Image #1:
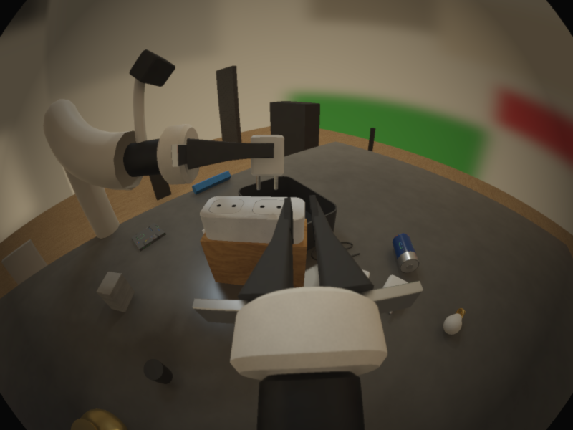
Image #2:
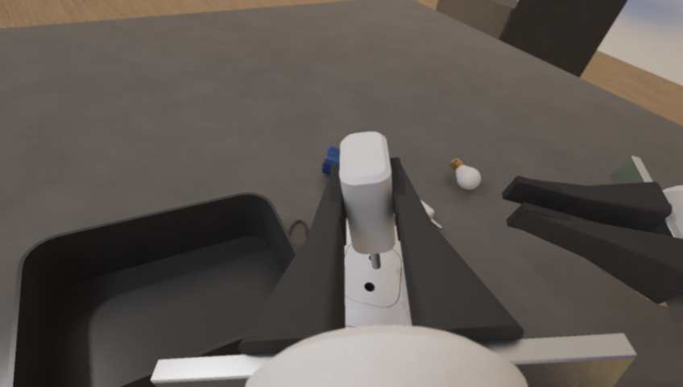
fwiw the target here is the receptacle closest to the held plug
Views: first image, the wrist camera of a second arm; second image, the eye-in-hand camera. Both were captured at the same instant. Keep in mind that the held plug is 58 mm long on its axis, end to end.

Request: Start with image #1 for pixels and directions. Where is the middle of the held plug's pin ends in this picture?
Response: (267, 189)
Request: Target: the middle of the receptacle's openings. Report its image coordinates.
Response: (270, 206)
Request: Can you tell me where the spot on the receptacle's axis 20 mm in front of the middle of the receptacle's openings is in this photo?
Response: (269, 191)
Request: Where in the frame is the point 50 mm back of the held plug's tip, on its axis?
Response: (267, 143)
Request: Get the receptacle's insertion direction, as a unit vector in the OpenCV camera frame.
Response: [0.01, 0.82, 0.57]
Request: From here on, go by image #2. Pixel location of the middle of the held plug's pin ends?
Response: (375, 251)
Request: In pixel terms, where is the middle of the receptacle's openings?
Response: (371, 271)
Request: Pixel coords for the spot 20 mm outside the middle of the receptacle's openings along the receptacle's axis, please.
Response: (379, 248)
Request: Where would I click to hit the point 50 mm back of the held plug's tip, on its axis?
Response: (365, 169)
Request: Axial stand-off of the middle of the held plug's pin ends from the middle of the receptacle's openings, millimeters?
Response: 20.7 mm
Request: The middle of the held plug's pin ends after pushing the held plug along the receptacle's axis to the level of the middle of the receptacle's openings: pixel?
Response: (367, 275)
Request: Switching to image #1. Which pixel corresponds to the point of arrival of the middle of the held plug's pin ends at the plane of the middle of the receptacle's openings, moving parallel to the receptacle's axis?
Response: (268, 205)
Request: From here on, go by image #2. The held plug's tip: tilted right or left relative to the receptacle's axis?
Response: Right
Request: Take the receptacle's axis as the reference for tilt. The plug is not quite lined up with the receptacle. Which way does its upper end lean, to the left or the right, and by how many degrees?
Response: To the left, 16°
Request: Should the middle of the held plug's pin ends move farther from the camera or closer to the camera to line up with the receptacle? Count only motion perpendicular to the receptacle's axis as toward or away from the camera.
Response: Farther
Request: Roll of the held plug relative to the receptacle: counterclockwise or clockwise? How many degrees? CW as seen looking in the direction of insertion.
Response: Counterclockwise, 10°
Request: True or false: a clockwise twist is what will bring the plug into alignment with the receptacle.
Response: True
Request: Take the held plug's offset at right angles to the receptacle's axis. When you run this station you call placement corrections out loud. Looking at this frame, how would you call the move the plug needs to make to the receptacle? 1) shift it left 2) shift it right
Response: 2
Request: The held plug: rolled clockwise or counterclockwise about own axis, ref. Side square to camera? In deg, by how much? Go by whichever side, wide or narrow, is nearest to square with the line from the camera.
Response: Clockwise, 2°
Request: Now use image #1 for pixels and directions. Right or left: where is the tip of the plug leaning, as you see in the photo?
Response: left
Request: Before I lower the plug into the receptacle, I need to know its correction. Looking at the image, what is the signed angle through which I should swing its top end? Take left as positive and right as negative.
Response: 3°
